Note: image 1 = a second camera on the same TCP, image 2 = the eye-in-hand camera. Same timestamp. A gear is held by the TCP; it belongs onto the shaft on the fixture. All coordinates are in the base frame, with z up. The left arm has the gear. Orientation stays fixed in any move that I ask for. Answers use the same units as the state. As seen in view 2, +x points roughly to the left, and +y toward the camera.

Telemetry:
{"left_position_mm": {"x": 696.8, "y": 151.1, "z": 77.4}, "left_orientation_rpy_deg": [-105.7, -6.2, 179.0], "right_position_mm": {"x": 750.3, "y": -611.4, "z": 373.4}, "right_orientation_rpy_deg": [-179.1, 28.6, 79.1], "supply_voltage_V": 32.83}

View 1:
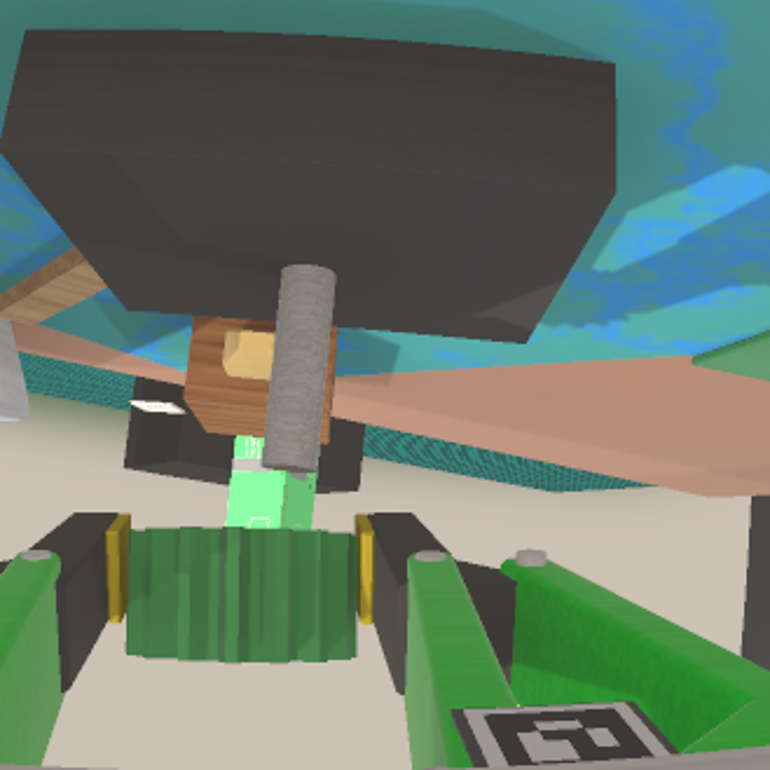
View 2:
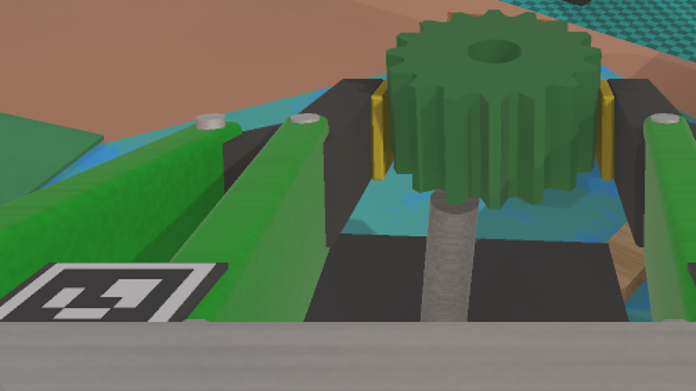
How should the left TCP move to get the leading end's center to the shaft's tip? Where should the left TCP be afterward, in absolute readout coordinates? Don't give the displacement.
{"x": 704.0, "y": 151.4, "z": 64.3}
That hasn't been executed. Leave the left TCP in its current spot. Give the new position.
{"x": 696.8, "y": 151.1, "z": 77.4}
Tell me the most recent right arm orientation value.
[-179.1, 28.6, 79.1]
